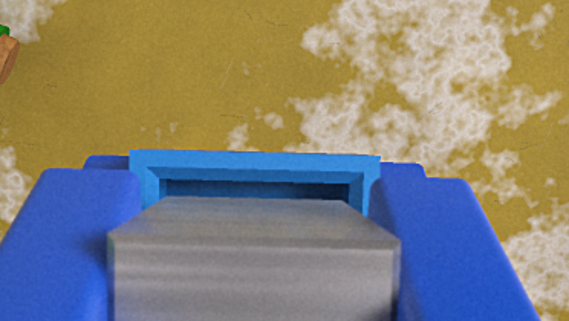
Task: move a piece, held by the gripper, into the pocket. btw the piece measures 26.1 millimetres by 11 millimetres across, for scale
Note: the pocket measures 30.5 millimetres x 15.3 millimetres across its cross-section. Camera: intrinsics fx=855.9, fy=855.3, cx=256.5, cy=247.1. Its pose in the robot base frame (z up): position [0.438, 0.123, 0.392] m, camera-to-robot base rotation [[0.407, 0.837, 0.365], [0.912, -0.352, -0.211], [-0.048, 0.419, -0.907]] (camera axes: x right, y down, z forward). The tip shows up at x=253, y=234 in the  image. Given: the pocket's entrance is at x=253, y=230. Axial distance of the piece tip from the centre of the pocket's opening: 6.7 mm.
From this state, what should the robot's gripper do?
It's lined up and straight, so slide it straight in.
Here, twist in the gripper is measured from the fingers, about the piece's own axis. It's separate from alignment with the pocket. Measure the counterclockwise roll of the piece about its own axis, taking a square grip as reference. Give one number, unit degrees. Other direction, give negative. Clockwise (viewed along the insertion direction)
0
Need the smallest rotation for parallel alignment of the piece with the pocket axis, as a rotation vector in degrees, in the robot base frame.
[0, 0, 0]
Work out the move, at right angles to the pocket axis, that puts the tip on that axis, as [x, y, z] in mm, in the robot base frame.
[0.1, -0.1, 0.0]
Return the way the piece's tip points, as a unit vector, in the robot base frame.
[0.26, -0.17, -0.95]
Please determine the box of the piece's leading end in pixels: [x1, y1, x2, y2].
[171, 201, 335, 266]
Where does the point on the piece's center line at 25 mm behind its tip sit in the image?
x=253, y=256
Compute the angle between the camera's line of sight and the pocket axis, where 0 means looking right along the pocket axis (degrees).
6
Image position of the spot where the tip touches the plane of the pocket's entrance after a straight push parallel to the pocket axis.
x=253, y=229
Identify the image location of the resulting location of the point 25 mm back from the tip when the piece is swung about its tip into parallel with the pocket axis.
x=252, y=255
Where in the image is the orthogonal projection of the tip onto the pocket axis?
x=253, y=234
